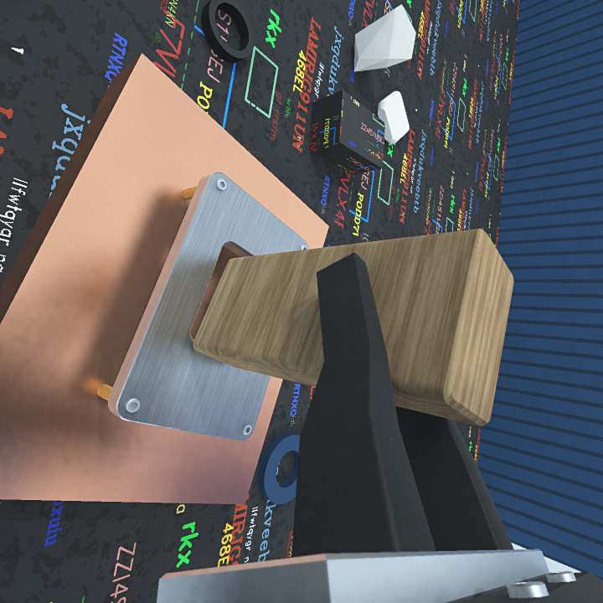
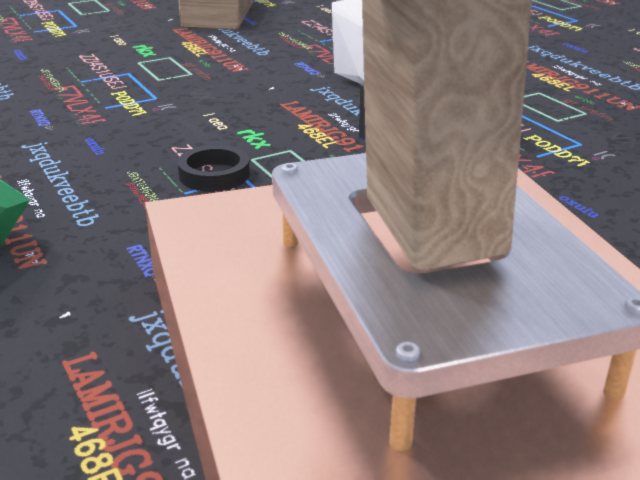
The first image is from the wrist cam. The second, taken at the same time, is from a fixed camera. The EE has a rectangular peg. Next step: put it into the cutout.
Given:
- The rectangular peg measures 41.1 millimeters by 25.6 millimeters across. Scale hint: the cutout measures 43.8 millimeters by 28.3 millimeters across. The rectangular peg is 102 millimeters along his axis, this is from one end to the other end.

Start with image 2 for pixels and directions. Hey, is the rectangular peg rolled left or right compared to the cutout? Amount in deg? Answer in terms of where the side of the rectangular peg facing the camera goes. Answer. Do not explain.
Left, 3 degrees

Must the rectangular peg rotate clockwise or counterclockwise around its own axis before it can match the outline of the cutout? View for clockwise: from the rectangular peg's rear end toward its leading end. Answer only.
Counterclockwise

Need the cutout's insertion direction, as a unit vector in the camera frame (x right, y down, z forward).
[-0.01, 0.86, 0.51]

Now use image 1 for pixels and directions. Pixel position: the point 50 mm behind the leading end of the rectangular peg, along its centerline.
(320, 318)

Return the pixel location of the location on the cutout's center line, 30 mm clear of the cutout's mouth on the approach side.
(283, 303)

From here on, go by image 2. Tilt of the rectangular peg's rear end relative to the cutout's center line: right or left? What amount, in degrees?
Left, 3 degrees

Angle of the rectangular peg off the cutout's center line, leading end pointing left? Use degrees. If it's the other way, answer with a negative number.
-3

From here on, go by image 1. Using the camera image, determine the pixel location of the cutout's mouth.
(234, 300)

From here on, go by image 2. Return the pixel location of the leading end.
(434, 223)

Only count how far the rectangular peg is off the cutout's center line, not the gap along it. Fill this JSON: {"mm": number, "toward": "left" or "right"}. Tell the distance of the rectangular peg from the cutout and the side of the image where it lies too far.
{"mm": 2.7, "toward": "right"}

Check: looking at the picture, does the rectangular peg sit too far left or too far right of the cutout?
Too far right

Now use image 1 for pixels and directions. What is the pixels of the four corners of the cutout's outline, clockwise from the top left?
(226, 239), (271, 269), (241, 358), (189, 338)

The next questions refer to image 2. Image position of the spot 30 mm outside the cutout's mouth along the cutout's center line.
(433, 117)

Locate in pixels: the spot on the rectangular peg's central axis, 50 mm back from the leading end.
(439, 36)

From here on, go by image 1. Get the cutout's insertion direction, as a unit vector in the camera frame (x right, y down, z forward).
[-0.74, -0.03, 0.68]

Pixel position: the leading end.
(233, 313)

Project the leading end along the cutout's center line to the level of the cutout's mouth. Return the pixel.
(230, 312)

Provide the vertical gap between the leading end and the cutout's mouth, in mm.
2.4 mm

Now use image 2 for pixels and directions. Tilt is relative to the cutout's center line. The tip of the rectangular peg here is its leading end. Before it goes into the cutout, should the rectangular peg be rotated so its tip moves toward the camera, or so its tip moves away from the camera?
It should be rotated so its tip moves toward the camera.

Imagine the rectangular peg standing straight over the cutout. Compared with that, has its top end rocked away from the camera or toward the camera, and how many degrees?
Toward the camera, 2 degrees.

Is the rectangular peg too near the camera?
Yes

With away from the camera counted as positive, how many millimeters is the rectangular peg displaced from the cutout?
-4.8 mm

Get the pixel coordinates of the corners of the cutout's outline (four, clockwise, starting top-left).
(347, 192), (438, 180), (512, 255), (407, 273)

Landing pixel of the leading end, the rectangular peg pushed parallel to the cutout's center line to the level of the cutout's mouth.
(434, 231)

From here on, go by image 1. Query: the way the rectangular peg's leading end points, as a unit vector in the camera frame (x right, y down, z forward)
[-0.69, -0.01, 0.72]

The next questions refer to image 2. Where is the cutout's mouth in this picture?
(424, 222)

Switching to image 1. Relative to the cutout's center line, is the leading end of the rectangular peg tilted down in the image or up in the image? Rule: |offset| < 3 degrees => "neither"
neither
